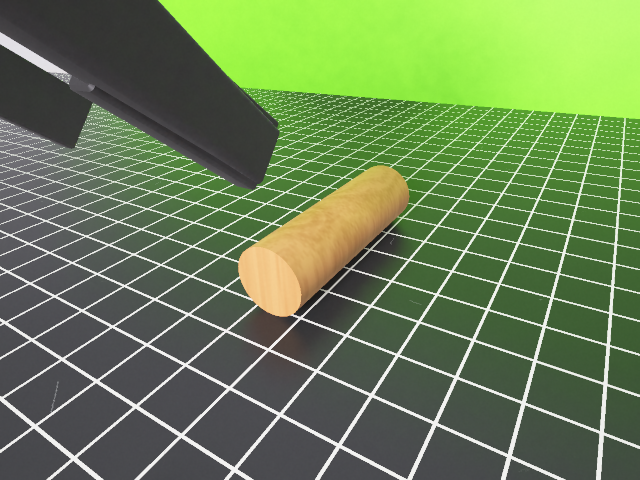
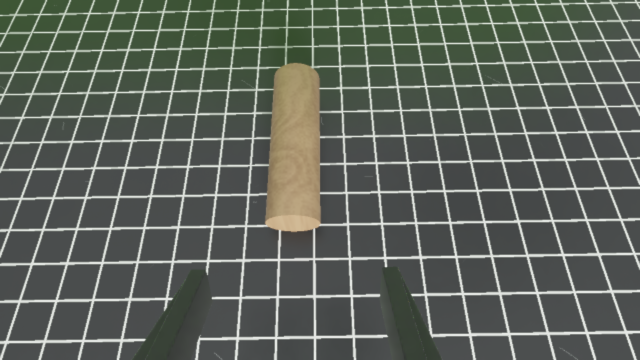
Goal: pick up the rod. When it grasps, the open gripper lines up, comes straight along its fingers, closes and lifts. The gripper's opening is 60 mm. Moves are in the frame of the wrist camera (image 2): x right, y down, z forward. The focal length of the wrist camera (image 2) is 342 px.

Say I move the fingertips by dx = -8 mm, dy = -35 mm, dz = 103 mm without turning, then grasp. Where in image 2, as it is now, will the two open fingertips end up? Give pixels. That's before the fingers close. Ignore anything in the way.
(248, 183) and (340, 182)

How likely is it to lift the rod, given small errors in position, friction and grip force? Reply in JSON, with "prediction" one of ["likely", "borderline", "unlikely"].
{"prediction": "likely"}

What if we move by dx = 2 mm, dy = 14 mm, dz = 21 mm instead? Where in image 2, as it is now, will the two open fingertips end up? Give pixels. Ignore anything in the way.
(230, 303) and (375, 301)

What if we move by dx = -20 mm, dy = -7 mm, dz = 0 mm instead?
(153, 265) and (323, 263)

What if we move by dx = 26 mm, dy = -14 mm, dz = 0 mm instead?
(285, 245) and (455, 243)

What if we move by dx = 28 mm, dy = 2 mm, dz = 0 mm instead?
(289, 290) and (460, 288)
